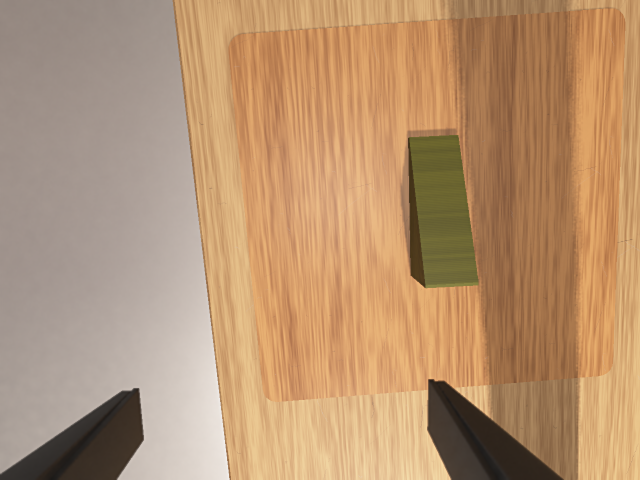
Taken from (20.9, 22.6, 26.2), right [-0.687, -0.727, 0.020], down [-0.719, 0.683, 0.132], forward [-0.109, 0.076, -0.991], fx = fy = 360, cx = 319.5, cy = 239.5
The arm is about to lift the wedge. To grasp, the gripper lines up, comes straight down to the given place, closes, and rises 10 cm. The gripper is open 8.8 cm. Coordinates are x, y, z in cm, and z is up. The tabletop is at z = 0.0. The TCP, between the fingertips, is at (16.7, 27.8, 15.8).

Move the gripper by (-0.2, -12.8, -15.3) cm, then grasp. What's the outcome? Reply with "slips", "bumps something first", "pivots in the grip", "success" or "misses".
success

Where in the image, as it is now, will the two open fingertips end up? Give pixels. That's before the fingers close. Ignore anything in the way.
(372, 164) and (496, 161)

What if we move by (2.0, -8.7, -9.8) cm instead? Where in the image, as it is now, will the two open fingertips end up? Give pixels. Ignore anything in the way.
(307, 180) and (465, 176)

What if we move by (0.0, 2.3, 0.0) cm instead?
(92, 460) and (373, 451)

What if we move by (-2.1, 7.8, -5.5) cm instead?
(116, 478) and (299, 472)

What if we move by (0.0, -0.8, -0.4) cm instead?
(165, 389) and (443, 381)

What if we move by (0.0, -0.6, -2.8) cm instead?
(188, 358) and (416, 351)

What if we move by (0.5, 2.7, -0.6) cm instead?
(83, 445) and (350, 436)

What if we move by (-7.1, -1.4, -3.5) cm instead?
(328, 454) and (534, 447)

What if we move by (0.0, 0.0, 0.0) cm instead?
(142, 413) and (427, 403)
